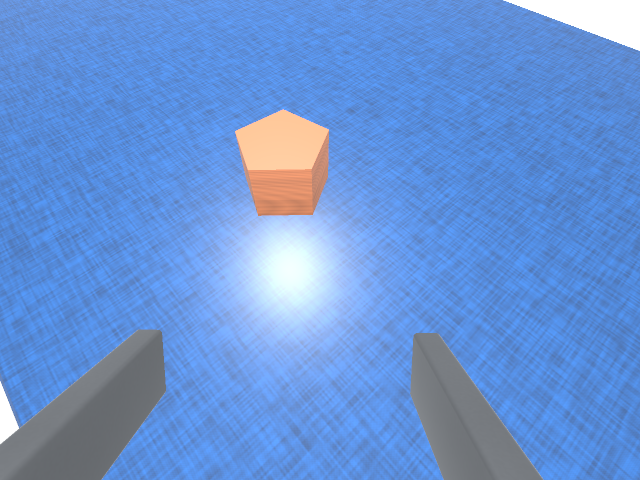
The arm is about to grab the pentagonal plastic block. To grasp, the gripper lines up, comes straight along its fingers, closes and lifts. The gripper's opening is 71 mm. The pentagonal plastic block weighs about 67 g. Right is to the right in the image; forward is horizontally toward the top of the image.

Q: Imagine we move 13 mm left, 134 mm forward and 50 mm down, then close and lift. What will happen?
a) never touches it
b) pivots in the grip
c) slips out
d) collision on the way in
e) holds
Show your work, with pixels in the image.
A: Open fingertips: (225, 164) and (341, 165)
Their height above the table: 19 mm
Way in: clear.
The fingers overlap it by 31 mm from their tips.
Width at the pads: 52 mm
Once gripped, the pads press on it about 20° from head-on.
Weight: about 67 g
Center of mass: (284, 165)
The pads can hold that.
Answer: e
